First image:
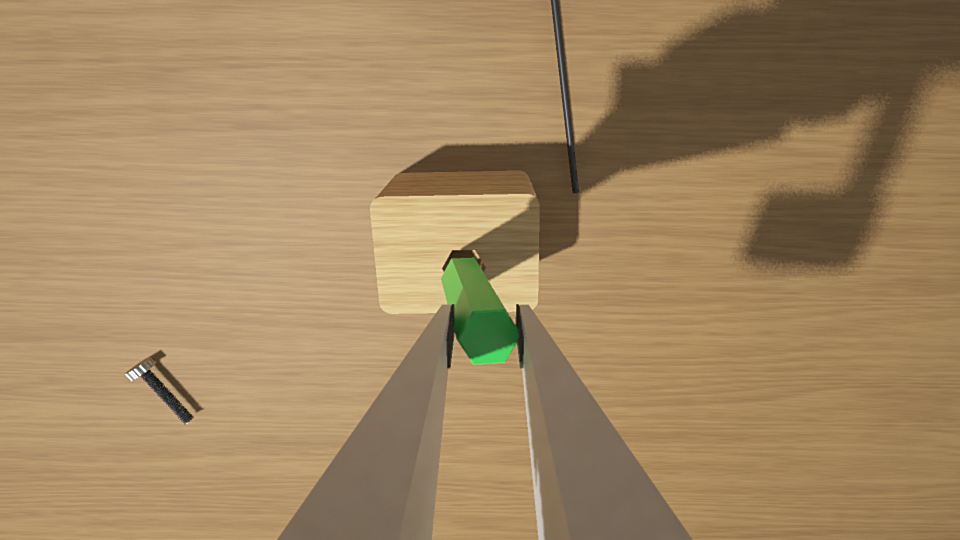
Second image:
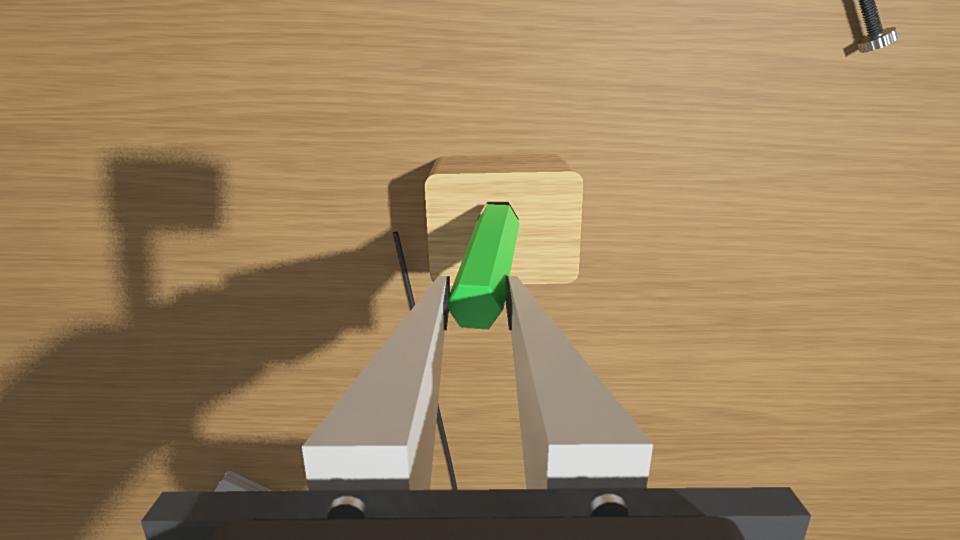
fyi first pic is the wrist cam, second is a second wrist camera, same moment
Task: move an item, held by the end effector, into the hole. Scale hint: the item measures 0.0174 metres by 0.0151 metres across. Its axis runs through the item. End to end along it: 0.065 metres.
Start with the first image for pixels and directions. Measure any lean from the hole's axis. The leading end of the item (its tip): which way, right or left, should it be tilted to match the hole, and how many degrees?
Right, 8°
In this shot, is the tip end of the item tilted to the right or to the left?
It's tilted to the left.
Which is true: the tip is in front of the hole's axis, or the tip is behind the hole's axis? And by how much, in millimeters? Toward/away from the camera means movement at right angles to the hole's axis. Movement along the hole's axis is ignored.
behind, 0.9 mm
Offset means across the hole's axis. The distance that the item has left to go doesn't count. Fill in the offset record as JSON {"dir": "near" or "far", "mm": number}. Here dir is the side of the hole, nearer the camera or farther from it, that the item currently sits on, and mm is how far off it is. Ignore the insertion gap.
{"dir": "far", "mm": 0.9}
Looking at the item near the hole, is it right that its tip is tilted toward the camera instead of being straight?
No
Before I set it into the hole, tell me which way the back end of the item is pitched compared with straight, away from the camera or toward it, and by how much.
Toward the camera by 8°
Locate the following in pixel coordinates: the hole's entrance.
[463, 268]
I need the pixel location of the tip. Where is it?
[463, 277]
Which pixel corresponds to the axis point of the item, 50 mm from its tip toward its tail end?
[481, 319]
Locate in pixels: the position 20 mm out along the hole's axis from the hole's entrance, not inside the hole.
[461, 288]
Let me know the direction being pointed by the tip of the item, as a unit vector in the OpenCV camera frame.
[-0.14, -0.22, 0.96]
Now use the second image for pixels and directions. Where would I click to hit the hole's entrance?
[497, 219]
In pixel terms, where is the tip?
[498, 221]
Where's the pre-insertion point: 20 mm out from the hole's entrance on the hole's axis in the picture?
[499, 233]
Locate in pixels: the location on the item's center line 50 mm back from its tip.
[481, 283]
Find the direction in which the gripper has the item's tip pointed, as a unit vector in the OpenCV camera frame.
[0.14, -0.46, 0.88]
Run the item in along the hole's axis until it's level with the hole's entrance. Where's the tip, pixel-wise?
[497, 217]
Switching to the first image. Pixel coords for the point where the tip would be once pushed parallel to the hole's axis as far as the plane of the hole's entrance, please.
[464, 270]
